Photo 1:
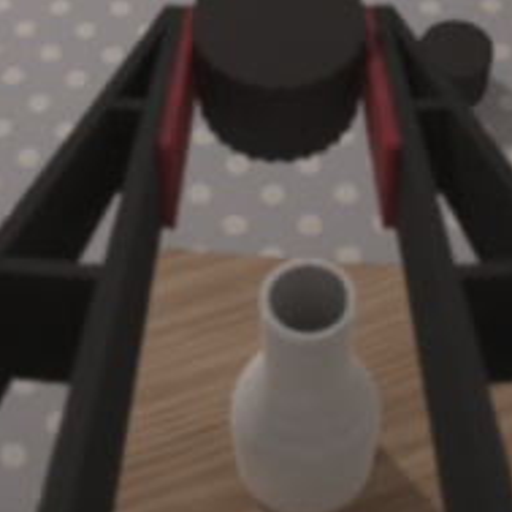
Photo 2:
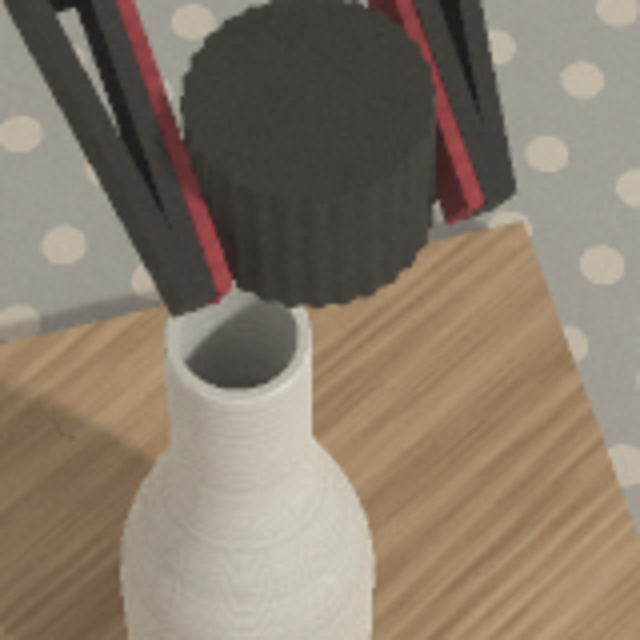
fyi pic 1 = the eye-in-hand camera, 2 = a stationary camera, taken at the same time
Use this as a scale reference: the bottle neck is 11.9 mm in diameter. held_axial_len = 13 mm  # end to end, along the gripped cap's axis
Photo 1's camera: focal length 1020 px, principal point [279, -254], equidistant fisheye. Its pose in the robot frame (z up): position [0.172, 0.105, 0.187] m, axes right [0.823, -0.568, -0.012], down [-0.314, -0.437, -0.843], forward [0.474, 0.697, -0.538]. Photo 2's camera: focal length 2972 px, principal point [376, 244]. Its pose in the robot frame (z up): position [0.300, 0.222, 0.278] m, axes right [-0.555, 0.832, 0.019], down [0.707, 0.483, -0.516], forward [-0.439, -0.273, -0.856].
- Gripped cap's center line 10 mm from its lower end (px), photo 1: [279, 36]
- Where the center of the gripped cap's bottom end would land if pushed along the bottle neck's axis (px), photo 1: [282, 240]
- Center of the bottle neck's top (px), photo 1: [308, 298]
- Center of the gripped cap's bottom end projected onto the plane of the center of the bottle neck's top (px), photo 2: [313, 411]
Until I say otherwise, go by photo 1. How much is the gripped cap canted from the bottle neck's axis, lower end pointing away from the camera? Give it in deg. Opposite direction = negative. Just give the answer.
+3
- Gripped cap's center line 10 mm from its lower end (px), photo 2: [309, 122]
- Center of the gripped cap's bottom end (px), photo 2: [313, 206]
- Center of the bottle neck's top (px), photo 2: [237, 336]
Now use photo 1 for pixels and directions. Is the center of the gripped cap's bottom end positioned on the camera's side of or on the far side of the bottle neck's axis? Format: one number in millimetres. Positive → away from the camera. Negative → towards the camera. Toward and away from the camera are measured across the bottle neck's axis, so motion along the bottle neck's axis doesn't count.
+8.5
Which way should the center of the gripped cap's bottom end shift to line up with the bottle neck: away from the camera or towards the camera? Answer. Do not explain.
Towards
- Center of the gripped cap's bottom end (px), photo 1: [279, 95]
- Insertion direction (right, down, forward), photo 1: [0.01, 0.84, 0.54]
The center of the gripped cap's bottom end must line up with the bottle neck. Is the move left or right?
Right
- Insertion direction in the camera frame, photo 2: [-0.02, 0.52, 0.86]
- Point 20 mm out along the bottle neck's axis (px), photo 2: [232, 204]
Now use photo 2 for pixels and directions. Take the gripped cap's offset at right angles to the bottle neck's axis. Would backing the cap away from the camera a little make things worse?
No
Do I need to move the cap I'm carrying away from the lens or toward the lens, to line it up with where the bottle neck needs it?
I need to move it away from the lens.
